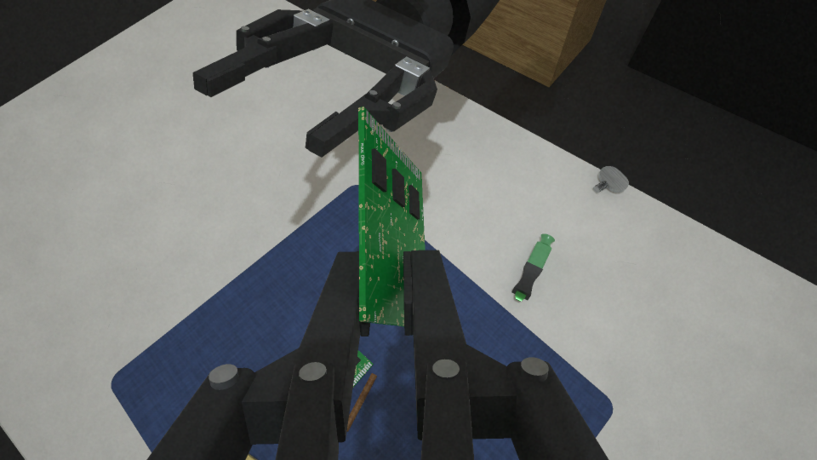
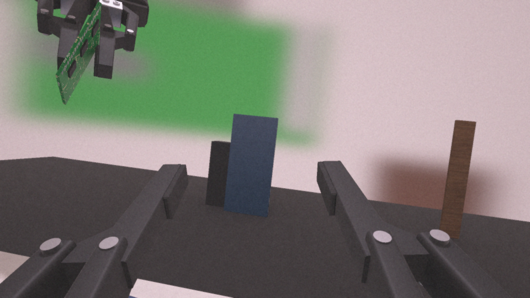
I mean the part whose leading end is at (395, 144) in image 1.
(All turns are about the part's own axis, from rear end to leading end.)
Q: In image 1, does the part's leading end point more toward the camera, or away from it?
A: Away
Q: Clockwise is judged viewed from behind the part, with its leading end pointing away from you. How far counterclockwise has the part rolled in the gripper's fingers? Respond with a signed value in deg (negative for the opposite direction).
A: 20
